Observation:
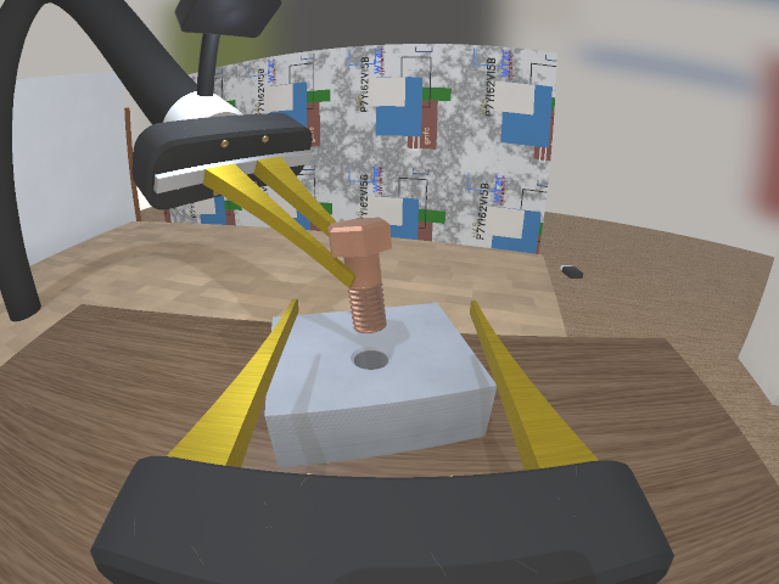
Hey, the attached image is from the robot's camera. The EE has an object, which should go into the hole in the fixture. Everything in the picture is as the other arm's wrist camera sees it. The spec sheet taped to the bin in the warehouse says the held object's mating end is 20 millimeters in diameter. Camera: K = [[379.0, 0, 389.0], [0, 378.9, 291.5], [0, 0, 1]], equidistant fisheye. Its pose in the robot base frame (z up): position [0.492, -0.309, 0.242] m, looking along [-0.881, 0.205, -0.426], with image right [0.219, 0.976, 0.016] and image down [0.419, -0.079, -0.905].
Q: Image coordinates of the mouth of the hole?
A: (371, 357)
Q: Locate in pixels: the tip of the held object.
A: (370, 326)
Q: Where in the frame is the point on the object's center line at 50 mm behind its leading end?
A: (359, 242)
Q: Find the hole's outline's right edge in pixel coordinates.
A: (388, 357)
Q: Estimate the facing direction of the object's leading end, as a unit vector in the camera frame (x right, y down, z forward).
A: [0.10, 0.94, 0.33]
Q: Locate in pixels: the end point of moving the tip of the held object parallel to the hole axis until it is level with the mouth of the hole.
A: (370, 360)
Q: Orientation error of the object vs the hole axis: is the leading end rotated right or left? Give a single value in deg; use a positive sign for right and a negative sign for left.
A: 6
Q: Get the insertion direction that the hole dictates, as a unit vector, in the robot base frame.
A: [0.00, 0.00, -1.00]
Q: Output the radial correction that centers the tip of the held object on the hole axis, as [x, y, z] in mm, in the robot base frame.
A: [-3.6, 1.0, 0.0]
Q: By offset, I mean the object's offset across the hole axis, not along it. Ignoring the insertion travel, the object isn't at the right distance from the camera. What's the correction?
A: Move it farther from the camera.
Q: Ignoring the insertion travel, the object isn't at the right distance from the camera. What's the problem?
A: It's too close to the camera.
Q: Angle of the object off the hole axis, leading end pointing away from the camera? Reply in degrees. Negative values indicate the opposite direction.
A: -6
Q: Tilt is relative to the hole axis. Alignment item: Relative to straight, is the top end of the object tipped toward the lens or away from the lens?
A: The top end is tipped 6° away from the lens.
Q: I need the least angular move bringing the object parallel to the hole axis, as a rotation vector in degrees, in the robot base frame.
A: [-5, 7, 0]
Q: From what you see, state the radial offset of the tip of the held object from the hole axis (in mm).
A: 4 mm
